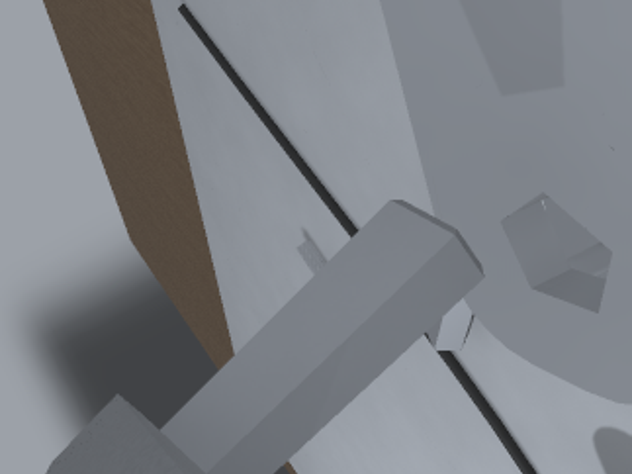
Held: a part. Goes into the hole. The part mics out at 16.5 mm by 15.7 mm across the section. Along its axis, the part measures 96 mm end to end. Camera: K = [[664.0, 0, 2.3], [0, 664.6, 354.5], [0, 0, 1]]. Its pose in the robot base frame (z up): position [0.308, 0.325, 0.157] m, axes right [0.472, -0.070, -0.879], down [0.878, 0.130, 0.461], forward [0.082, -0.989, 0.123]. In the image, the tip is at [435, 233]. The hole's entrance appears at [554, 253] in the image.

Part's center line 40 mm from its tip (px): [231, 430]
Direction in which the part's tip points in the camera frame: [0.65, -0.73, -0.23]
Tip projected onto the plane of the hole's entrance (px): [540, 180]
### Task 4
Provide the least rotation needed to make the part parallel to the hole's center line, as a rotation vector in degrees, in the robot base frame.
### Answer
[-5, -21, 0]
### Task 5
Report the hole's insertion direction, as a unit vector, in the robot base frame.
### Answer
[0.00, 0.00, -1.00]
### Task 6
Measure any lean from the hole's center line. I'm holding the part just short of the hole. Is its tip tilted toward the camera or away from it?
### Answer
Toward the camera.
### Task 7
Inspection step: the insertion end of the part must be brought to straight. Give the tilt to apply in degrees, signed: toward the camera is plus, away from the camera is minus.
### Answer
-11°
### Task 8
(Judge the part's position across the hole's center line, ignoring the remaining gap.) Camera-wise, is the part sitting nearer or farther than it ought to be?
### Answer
nearer
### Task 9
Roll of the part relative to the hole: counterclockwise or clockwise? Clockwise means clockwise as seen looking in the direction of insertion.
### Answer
Counterclockwise
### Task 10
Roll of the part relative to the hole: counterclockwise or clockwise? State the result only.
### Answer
Counterclockwise
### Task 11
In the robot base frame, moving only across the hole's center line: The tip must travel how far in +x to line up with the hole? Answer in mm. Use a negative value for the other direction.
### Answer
11.4
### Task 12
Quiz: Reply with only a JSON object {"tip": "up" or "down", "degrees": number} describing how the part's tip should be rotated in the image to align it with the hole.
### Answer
{"tip": "down", "degrees": 19}
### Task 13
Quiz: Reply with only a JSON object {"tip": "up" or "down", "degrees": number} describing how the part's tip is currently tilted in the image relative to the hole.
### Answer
{"tip": "up", "degrees": 19}
